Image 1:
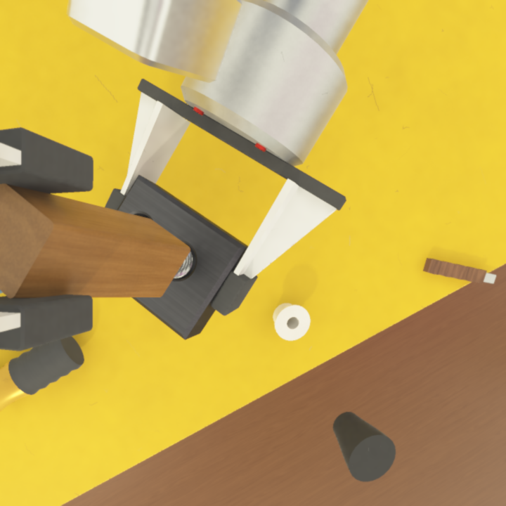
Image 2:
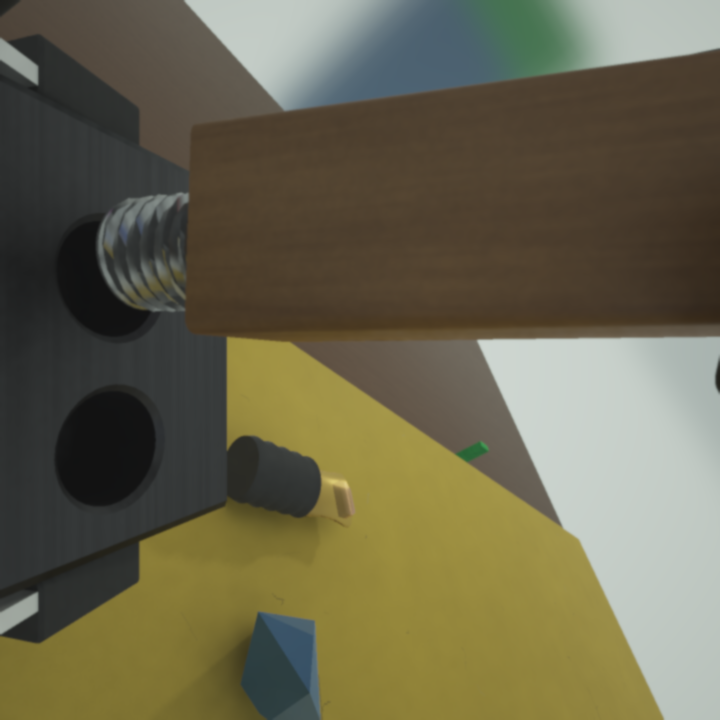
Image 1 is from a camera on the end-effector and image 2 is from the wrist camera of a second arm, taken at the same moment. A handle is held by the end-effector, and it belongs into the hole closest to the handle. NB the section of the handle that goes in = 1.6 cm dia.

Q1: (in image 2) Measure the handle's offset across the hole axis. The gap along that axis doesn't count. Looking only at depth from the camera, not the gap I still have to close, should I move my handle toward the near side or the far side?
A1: Toward the far side.
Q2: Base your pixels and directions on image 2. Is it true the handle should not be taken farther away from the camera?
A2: No
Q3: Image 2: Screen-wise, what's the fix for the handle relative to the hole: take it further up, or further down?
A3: Take it further down on the screen.
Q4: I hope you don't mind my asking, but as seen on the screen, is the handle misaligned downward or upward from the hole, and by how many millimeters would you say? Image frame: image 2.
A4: Upward, 3 mm
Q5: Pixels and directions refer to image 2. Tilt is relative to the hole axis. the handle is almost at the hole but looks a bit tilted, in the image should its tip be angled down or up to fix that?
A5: its tip should be angled down.
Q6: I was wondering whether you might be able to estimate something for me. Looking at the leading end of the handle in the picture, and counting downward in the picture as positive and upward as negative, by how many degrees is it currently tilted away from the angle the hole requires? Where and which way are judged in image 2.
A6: -3°
